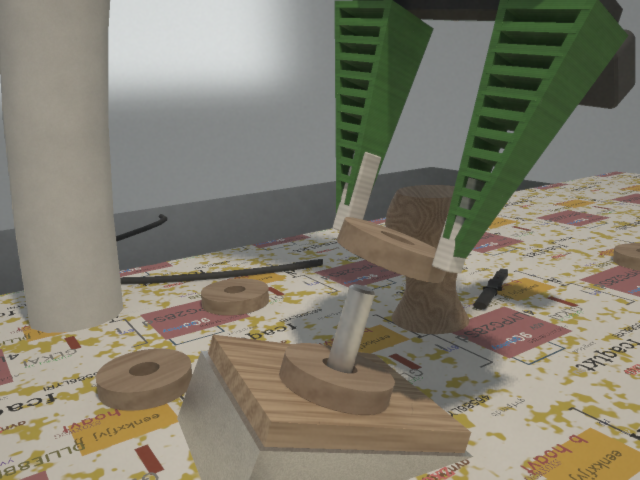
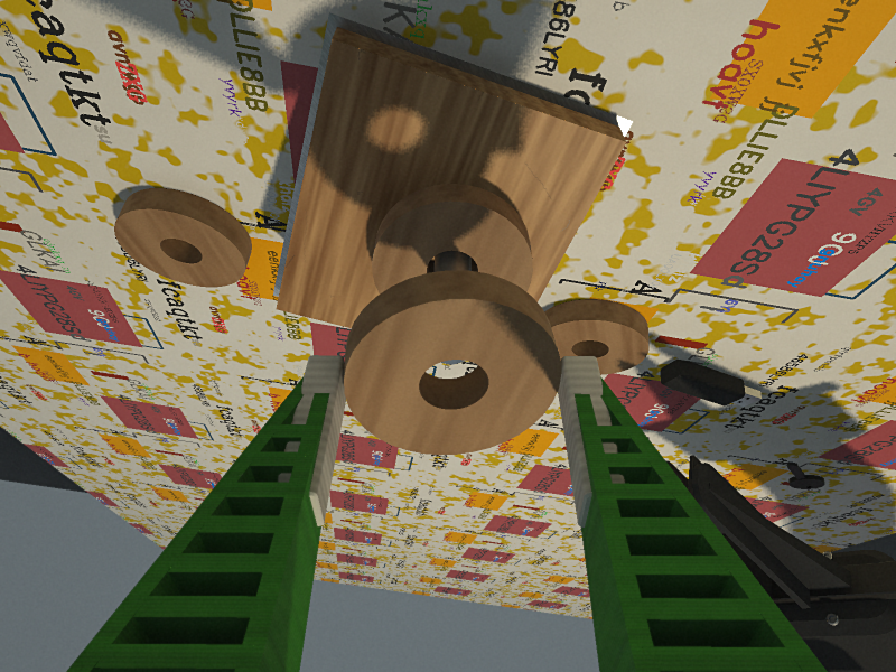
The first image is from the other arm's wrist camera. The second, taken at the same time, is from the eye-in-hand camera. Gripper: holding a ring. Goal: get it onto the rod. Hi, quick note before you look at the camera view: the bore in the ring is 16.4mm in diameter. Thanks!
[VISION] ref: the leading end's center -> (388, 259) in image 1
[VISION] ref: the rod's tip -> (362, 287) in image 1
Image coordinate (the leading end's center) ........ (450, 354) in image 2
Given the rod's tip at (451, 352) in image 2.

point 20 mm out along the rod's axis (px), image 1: (375, 244)
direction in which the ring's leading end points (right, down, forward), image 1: [-0.35, 0.92, 0.17]
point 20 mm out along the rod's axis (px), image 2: (450, 407)
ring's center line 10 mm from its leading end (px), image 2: (453, 383)
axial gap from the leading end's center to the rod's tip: 13.9 mm
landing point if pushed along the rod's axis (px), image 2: (450, 317)
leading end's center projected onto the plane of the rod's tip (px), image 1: (380, 288)
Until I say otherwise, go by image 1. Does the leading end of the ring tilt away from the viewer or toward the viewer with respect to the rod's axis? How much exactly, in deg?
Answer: 2.4° away
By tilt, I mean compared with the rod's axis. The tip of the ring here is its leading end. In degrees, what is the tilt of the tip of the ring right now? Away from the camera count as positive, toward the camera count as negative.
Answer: +2.4°
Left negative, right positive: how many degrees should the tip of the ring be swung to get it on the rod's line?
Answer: 5.1°
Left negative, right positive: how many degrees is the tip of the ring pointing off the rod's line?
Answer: -5.1°
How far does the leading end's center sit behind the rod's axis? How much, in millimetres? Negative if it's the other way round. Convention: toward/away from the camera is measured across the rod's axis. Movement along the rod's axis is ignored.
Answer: +9.8
